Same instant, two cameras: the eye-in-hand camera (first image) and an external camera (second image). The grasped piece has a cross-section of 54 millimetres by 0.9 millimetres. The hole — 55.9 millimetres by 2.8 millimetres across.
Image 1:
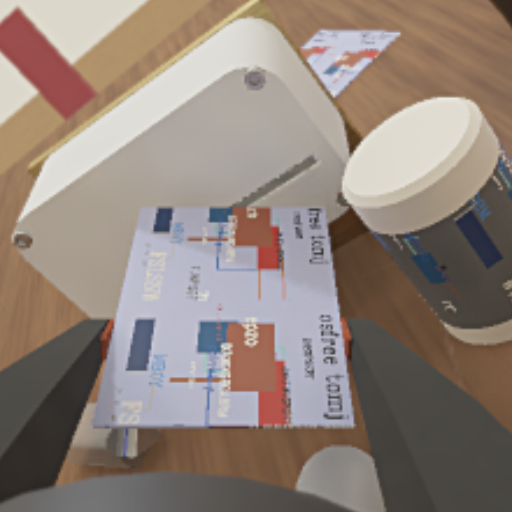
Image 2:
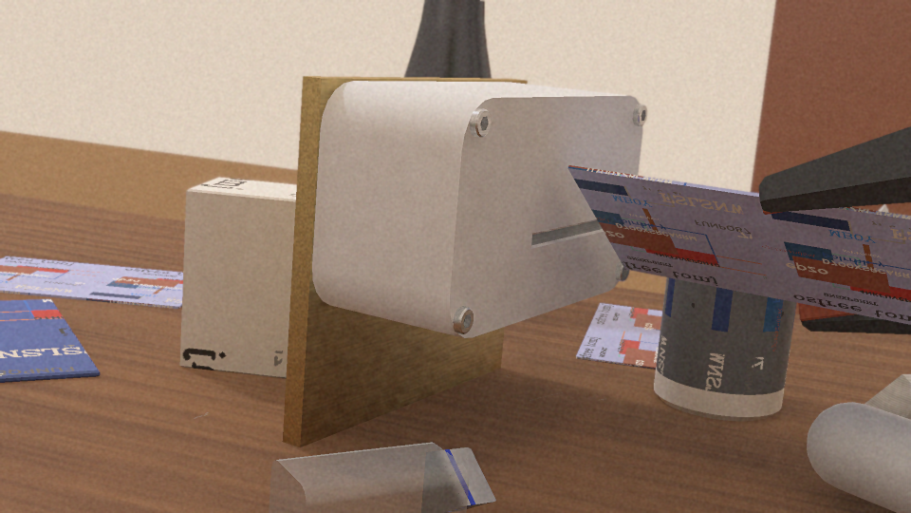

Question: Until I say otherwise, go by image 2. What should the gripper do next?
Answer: Twist the grasped piece 36° counterclockwise, as seen from its rear end. Move the grasped piece 0.32 cm toward the bottom of the picture. Then slide it straight in.

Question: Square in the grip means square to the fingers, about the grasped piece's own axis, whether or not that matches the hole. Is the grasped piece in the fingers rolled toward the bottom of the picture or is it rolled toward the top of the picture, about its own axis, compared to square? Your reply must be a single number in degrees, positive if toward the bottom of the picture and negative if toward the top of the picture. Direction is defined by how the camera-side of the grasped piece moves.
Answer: 0
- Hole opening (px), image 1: [238, 208]
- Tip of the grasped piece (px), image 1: [232, 207]
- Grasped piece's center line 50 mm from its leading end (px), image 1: [228, 315]
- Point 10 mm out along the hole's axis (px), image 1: [237, 226]
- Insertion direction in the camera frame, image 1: [0.00, -0.59, 0.81]
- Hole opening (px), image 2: [582, 229]
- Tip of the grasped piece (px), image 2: [598, 220]
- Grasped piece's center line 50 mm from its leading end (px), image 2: [779, 251]
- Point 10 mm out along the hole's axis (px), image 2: [615, 235]
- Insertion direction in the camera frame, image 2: [-0.84, -0.18, 0.51]
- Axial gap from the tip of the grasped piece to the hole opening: 0.43 cm
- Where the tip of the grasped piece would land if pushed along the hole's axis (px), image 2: [584, 218]
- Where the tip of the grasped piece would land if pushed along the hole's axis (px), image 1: [233, 200]
